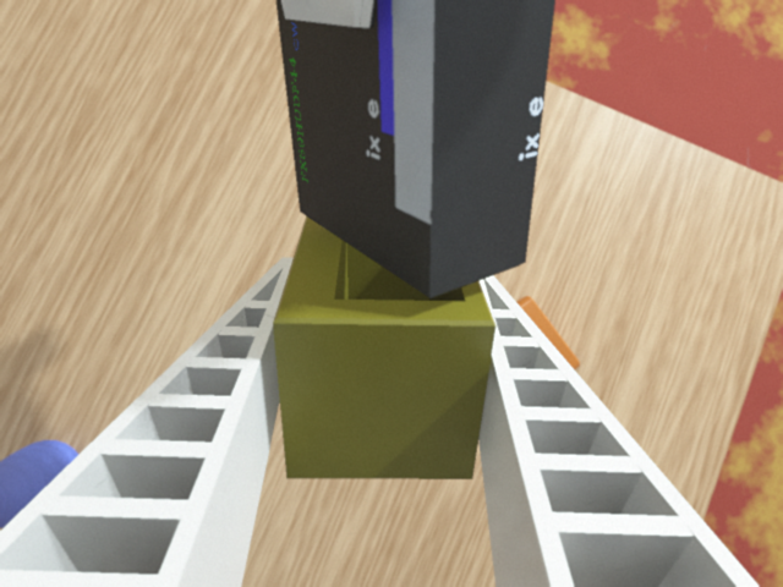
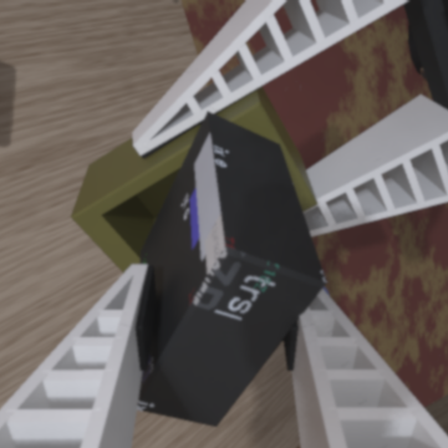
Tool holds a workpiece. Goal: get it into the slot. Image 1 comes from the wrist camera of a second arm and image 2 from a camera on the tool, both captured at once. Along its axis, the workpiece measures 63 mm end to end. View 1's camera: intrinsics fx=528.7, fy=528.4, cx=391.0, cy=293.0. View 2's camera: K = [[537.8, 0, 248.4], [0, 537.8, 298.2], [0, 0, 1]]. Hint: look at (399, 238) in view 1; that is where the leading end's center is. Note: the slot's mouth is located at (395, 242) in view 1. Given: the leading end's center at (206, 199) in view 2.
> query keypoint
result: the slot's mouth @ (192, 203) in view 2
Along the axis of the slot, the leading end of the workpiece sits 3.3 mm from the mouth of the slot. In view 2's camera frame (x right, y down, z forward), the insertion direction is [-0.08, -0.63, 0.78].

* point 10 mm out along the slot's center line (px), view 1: (397, 199)
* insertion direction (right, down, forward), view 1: [-0.03, 0.87, 0.49]
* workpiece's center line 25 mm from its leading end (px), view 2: (210, 248)
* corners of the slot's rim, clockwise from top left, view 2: (101, 215), (245, 128), (284, 192), (148, 267)
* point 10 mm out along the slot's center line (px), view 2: (192, 220)
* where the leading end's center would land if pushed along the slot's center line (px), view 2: (205, 194)
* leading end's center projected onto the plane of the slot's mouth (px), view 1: (399, 252)
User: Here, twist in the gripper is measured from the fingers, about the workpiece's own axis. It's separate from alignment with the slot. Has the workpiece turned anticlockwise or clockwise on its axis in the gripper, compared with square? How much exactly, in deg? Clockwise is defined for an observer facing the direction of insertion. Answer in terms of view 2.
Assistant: clockwise, 26°
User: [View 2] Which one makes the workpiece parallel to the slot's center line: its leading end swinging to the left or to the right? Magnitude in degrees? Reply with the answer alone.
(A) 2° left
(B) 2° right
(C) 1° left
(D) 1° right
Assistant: B
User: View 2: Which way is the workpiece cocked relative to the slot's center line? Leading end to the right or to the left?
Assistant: left
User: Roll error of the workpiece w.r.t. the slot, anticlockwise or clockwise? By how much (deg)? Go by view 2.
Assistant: anticlockwise, 32°
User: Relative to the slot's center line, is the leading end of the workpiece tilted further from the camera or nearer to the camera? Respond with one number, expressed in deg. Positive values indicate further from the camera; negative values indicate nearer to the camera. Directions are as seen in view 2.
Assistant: -3
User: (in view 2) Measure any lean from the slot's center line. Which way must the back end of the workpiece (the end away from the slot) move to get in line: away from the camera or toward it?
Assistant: Toward it
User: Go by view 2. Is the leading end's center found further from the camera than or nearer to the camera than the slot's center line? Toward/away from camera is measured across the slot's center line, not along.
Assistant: nearer
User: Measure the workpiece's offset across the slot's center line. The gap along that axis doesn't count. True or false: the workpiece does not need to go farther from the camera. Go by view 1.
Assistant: False
